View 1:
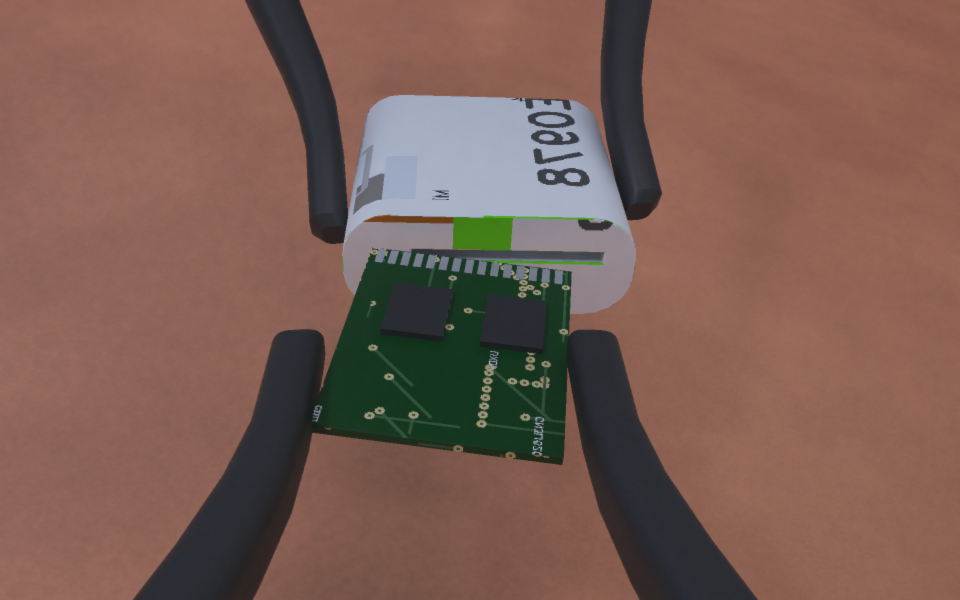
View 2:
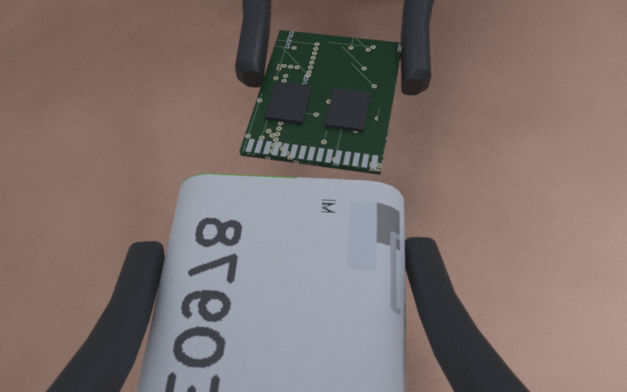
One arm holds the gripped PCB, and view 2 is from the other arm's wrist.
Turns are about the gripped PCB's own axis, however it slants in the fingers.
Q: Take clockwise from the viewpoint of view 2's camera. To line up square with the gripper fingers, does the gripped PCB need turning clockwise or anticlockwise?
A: Clockwise
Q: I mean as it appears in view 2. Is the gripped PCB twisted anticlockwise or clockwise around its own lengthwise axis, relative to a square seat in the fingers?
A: Anticlockwise
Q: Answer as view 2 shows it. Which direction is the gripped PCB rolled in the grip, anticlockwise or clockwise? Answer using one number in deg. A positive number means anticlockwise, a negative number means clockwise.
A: 3
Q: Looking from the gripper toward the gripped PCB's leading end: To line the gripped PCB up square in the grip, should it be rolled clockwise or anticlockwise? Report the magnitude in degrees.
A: Anticlockwise, 3 degrees
